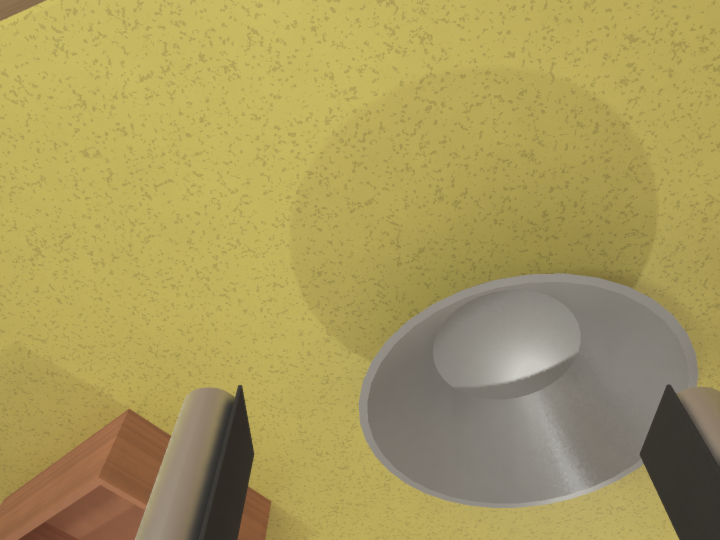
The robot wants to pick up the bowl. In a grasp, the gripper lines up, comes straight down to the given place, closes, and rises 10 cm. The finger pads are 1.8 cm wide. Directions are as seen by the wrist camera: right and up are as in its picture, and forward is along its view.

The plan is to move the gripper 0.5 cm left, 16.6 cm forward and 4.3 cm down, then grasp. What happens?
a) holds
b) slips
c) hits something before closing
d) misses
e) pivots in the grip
e
